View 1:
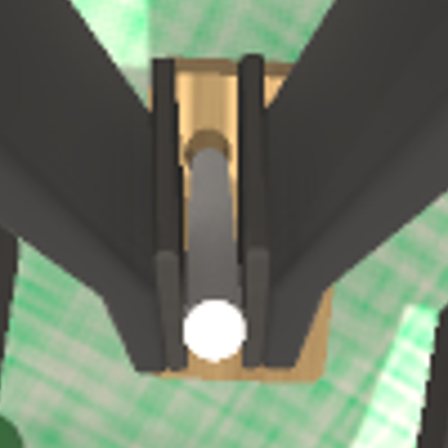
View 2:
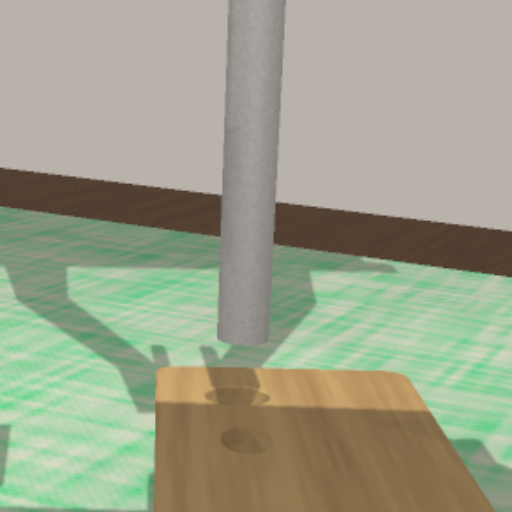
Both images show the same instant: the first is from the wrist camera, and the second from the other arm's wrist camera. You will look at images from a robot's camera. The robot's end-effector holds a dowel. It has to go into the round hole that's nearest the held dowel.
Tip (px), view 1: x=209, y=169
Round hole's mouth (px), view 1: x=208, y=154
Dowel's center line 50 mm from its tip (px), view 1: x=212, y=262
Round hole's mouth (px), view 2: x=237, y=395
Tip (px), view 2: x=242, y=338
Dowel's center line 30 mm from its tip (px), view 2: x=254, y=66
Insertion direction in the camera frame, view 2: [-0.05, 0.93, 0.37]
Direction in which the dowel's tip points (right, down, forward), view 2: [-0.05, 0.93, 0.37]
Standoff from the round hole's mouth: 7.2 mm
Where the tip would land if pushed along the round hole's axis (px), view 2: x=240, y=397
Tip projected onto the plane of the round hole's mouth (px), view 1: x=209, y=159
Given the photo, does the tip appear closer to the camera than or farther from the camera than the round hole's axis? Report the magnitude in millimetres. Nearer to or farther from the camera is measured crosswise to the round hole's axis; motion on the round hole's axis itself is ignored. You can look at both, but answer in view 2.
Closer, 0.7 mm
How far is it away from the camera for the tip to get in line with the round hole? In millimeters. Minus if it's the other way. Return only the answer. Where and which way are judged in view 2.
0.7
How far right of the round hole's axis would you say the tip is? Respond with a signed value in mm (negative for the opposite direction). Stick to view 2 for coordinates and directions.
0.3
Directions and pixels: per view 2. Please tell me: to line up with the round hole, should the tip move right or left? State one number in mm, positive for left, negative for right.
0.3
